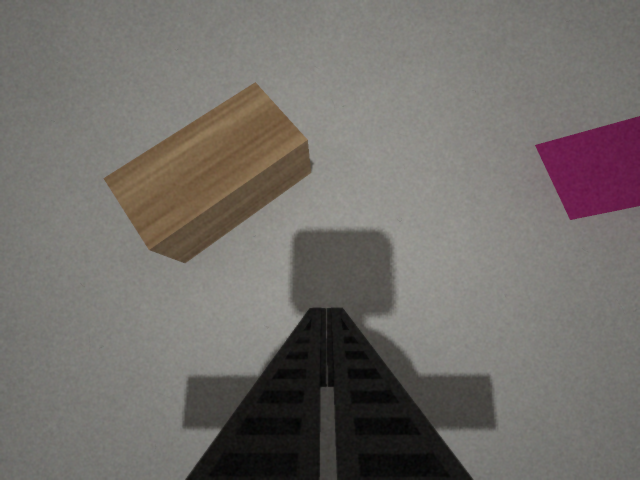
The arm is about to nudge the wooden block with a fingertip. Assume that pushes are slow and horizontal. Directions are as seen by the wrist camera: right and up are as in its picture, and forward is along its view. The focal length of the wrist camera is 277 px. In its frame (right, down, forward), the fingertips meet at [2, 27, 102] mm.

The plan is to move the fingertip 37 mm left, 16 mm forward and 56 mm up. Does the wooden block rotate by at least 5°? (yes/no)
yes
